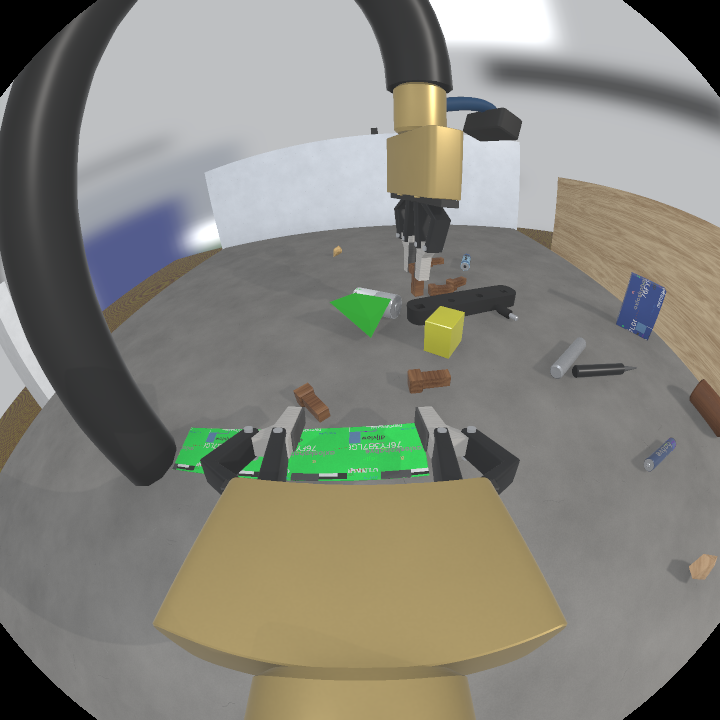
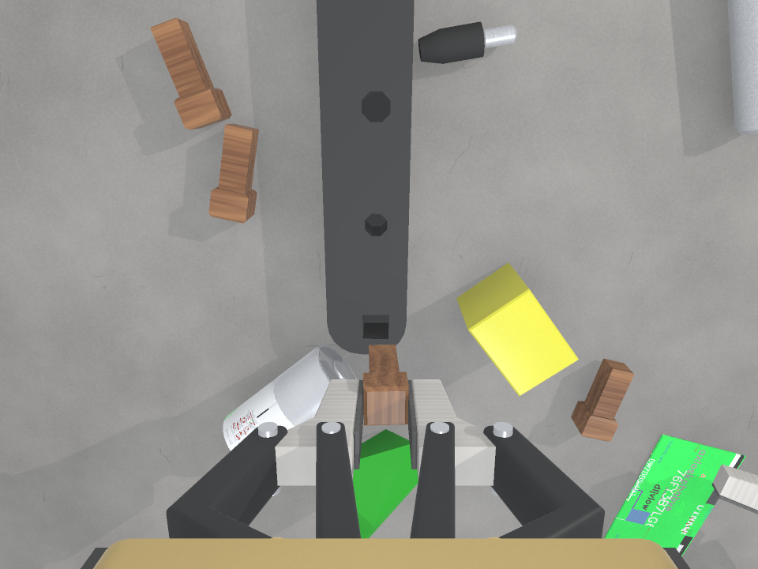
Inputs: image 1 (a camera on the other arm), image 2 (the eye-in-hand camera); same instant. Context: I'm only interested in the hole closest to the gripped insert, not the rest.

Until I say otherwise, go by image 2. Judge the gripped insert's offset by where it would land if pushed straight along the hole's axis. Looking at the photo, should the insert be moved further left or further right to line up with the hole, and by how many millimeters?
Further left, 3 mm

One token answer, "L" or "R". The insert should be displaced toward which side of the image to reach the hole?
L

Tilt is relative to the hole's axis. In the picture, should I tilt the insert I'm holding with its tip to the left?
No

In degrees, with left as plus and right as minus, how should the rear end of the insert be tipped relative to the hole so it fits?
+2°

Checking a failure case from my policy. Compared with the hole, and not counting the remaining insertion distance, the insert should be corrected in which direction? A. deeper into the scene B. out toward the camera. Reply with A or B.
B

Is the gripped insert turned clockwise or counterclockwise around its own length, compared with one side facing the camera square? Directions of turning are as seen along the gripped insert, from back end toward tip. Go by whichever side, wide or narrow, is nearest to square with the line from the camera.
Clockwise
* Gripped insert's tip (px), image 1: [417, 294]
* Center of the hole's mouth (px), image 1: [419, 306]
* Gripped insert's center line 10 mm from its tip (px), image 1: [417, 285]
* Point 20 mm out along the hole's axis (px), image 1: [419, 288]
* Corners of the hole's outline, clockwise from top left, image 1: [413, 305], [421, 303], [425, 307], [417, 309]
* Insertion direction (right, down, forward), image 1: [0.10, 0.79, 0.61]
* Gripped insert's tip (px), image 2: [382, 356]
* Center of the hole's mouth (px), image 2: [375, 327]
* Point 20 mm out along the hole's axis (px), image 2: [374, 351]
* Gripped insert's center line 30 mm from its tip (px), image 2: [385, 405]
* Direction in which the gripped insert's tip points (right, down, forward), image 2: [-0.04, -0.34, 0.94]
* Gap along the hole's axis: 15 mm
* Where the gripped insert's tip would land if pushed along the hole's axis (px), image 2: [382, 337]
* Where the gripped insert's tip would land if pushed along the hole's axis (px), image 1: [417, 308]

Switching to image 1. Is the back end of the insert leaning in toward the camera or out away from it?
toward

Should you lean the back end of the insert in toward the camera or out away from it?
away
